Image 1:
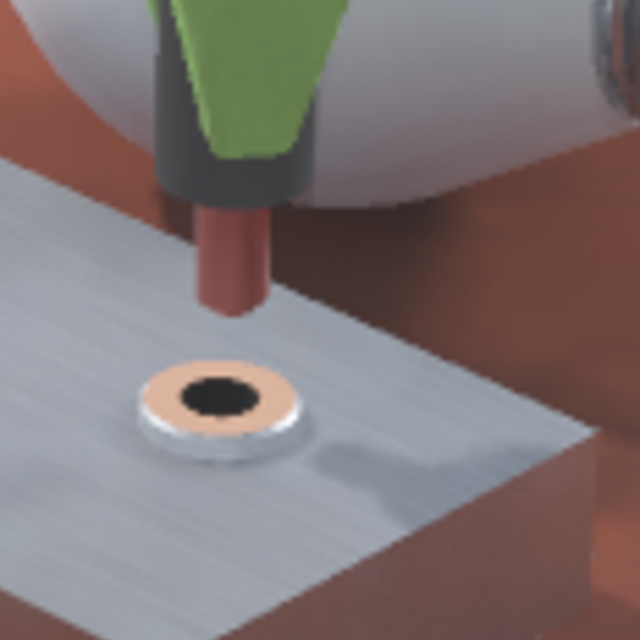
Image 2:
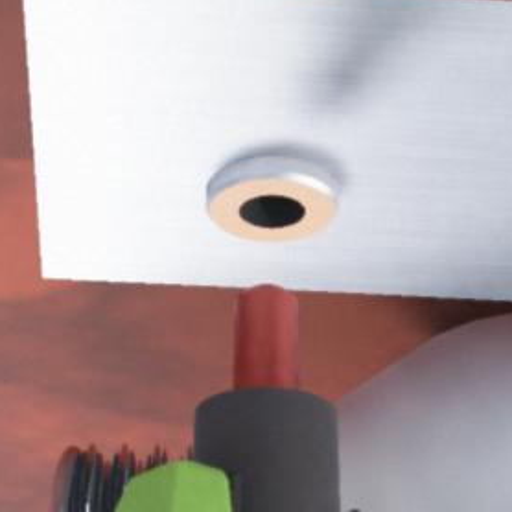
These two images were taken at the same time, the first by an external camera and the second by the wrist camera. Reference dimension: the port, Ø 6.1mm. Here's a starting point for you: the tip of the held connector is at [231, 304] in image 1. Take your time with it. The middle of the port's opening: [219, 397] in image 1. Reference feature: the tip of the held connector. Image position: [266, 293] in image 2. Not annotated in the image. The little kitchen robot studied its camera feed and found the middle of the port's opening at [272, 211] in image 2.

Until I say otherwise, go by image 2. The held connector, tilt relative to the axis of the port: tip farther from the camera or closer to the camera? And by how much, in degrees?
0.0 deg
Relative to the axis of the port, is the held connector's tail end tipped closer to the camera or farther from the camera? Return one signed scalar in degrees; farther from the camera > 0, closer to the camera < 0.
0.0
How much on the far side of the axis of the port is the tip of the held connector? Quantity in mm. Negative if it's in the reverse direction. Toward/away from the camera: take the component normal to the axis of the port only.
0.5
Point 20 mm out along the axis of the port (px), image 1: [225, 159]
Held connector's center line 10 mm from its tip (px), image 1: [234, 184]
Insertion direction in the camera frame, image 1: [-0.04, 0.81, 0.59]
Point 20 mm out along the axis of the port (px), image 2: [271, 426]
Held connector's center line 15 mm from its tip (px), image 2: [265, 463]
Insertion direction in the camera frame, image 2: [0.00, -0.81, 0.59]
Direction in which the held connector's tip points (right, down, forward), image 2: [0.00, -0.81, 0.59]
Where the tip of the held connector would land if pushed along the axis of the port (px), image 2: [266, 214]
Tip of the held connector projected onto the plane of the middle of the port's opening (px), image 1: [229, 397]
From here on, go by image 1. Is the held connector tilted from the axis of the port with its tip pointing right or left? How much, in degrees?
0.0 deg
